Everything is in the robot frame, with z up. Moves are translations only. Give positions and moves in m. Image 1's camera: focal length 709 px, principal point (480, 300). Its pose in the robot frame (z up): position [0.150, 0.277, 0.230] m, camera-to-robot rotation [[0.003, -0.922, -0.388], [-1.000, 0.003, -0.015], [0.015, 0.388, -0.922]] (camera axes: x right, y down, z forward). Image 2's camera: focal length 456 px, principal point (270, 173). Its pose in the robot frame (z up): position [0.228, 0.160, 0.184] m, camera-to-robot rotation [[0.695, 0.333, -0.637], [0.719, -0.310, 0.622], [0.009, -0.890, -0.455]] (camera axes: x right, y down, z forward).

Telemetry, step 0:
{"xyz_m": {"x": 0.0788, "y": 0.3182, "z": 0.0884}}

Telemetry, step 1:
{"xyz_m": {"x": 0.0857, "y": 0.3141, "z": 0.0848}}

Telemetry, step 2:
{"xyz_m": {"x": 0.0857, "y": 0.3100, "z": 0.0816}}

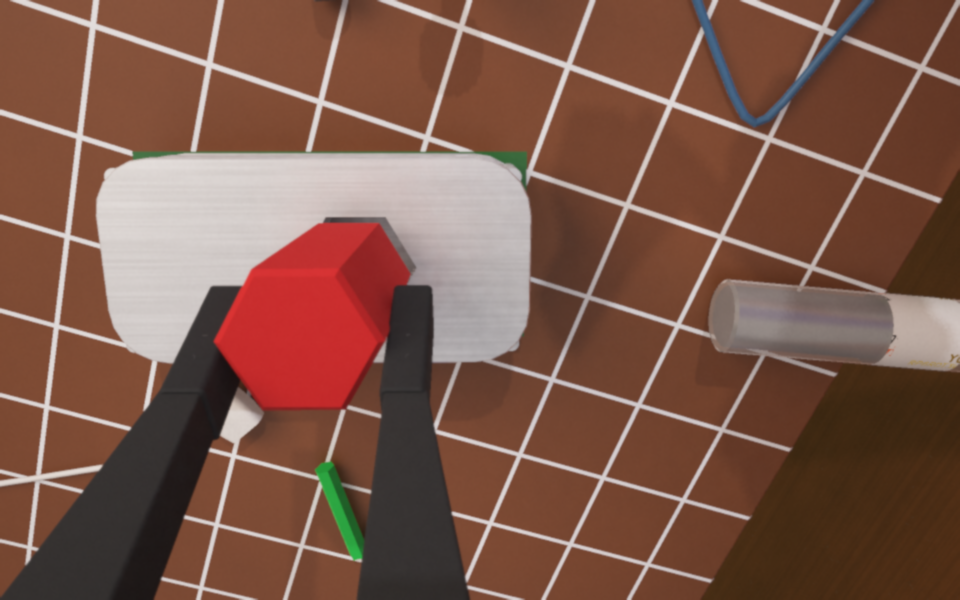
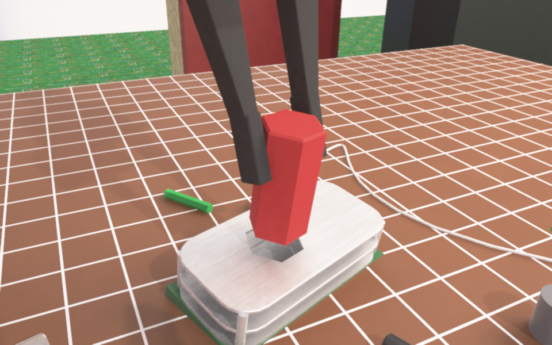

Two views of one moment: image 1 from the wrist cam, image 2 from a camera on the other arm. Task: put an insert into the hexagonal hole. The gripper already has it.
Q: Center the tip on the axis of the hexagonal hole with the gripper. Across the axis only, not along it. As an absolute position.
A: {"x": 0.0850, "y": 0.3100, "z": 0.0817}
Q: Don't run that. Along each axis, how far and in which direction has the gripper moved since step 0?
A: {"x": 0.0069, "y": -0.0082, "z": -0.0068}
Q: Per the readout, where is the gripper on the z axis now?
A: 0.0816
